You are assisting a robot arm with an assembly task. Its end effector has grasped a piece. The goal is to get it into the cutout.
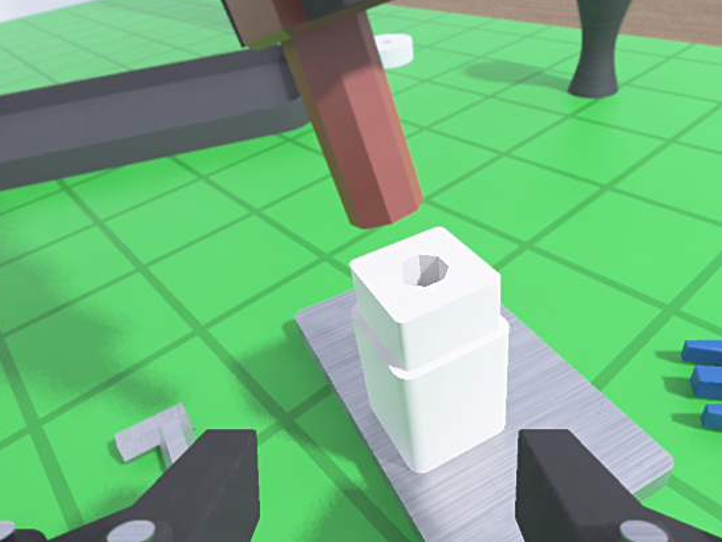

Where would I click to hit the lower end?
(386, 211)

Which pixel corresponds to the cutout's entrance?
(422, 270)

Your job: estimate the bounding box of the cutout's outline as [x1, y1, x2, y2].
[396, 254, 448, 286]

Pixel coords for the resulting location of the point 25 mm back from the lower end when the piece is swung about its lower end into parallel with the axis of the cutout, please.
(361, 21)

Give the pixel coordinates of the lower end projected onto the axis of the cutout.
(410, 138)

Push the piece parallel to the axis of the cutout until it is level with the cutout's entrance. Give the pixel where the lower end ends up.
(406, 354)

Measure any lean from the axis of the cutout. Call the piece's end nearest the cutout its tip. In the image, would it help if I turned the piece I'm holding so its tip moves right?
No

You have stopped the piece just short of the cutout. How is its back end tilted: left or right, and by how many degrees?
Left, 11°

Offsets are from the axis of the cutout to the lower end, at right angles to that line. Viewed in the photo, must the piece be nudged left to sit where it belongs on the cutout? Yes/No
No

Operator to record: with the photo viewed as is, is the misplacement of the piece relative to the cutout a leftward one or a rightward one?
Leftward

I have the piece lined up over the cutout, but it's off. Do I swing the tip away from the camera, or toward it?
Away from the camera.

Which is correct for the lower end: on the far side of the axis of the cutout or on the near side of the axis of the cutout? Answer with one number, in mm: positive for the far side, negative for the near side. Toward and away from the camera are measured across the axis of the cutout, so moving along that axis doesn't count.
-24

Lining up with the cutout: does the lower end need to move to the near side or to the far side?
far side

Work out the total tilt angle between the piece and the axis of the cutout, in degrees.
16°
